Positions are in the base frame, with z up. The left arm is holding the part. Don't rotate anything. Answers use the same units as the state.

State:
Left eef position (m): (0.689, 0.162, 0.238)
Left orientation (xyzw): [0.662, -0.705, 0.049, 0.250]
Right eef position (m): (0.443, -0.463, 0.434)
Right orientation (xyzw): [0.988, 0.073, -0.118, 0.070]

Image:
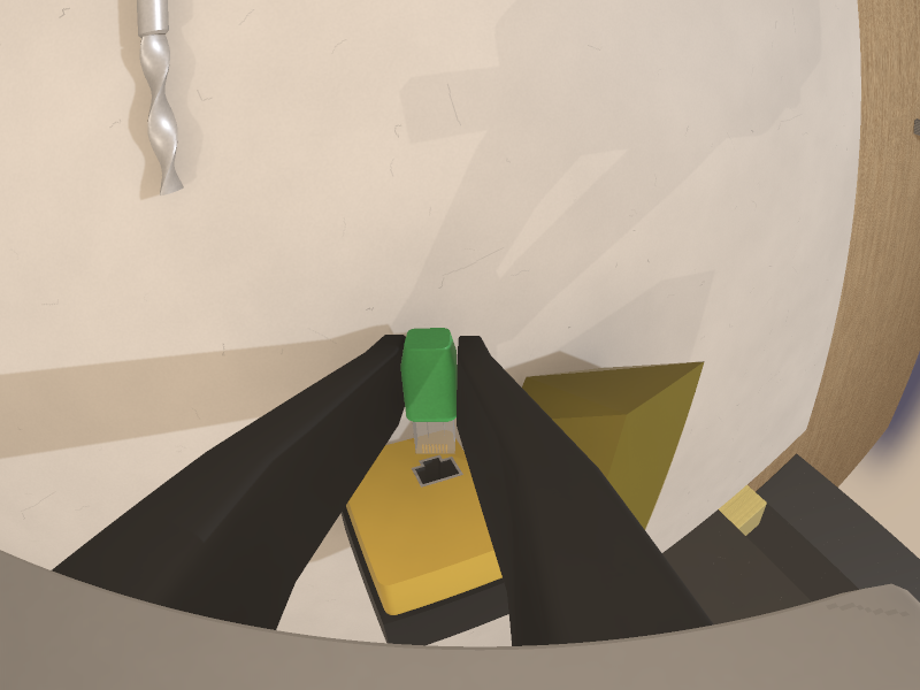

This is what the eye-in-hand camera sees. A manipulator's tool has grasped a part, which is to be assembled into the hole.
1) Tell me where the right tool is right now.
(0.443, -0.463, 0.434)
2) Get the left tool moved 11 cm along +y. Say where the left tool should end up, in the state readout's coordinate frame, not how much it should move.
(0.689, 0.272, 0.238)
